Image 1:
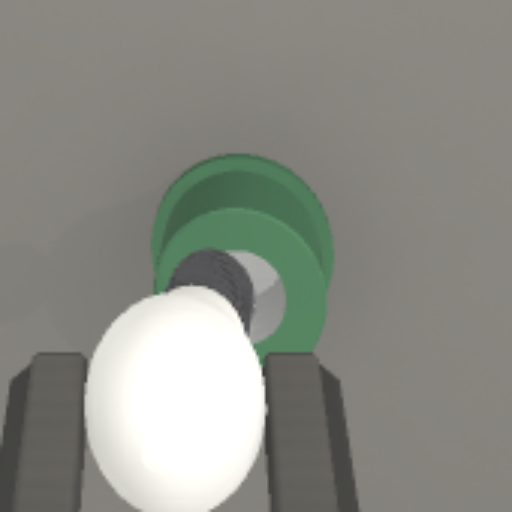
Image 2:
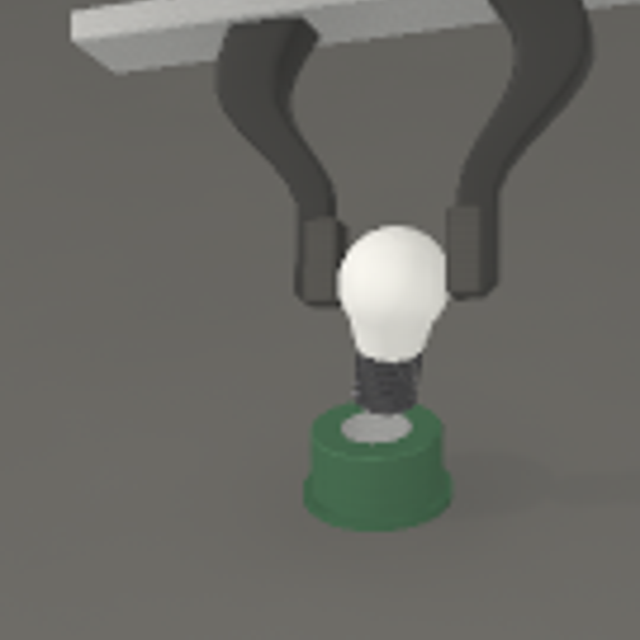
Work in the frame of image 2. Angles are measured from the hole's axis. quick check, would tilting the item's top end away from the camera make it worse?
no
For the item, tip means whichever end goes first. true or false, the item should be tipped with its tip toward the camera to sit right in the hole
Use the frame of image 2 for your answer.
true
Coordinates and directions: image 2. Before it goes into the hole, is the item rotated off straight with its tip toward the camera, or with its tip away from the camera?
It's rotated with its tip away from the camera.
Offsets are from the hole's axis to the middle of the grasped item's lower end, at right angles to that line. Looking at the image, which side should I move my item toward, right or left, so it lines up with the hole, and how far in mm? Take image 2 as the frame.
Left, 2 mm
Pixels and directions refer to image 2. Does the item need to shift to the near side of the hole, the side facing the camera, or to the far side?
far
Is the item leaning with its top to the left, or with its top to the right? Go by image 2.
Top to the right
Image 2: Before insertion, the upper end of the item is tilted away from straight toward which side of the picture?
Right
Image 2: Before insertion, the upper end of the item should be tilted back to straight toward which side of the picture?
Left
